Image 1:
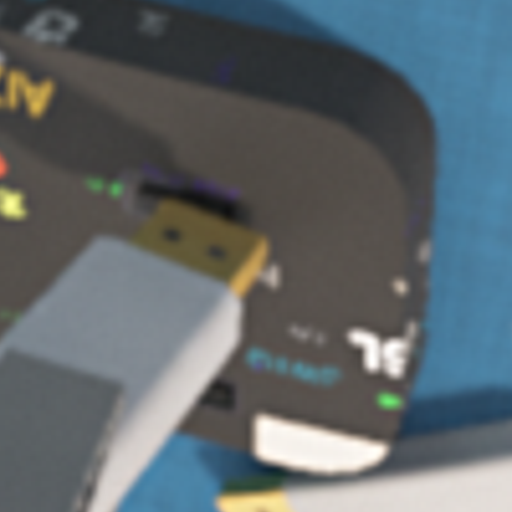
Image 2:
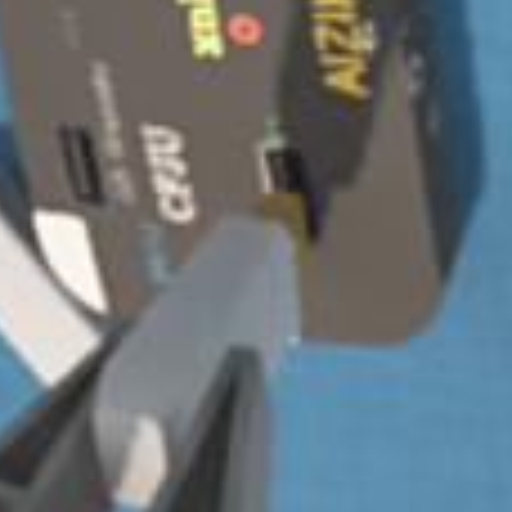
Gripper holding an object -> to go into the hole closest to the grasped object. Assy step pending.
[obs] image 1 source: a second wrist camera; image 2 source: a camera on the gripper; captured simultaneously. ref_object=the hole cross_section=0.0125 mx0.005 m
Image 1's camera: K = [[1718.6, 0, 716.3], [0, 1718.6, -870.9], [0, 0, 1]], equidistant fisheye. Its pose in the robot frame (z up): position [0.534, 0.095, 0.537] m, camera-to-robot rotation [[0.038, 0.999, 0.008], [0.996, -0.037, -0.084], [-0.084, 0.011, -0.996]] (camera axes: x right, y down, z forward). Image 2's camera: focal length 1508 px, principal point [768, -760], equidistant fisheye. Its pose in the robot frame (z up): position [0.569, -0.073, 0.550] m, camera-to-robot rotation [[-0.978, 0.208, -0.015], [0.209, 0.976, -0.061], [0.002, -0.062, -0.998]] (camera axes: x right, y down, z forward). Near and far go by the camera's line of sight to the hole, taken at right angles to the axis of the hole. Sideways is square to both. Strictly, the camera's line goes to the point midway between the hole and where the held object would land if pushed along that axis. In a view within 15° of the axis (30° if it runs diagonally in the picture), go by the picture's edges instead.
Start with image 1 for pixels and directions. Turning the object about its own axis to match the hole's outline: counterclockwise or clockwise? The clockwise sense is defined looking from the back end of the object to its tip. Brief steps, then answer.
Across its tip, its midline runs from [166, 211] to [266, 250]
Matched to the hole, that would run from [166, 214] to [266, 247]
So it's rolled about 4° clockwise
So: counterclockwise
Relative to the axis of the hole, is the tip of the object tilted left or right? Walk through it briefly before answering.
Tip at [215, 231]
20 mm back along its center line: [131, 332]
If it were straight, that would be at [150, 339]
The difference has a component of 19.8 px left
At about 10.25 px/mm, that's 19.8 / 10.25 = 1.9 mm
Its back end leans asin(1.9 / 20) = 5° that way, so its tip points right
So: right
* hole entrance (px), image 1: [179, 205]
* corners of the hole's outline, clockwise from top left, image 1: [126, 174], [233, 203], [233, 236], [127, 208]
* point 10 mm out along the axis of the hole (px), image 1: [146, 256]
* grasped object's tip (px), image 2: [288, 231]
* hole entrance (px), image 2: [289, 189]
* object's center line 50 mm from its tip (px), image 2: [146, 441]
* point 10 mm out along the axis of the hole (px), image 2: [266, 230]
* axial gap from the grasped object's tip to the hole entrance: 2.5 mm
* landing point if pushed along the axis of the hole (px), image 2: [294, 221]
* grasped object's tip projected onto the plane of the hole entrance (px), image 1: [223, 218]
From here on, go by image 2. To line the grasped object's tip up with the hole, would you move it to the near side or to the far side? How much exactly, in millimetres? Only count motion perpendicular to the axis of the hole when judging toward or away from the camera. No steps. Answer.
near side, 4.5 mm
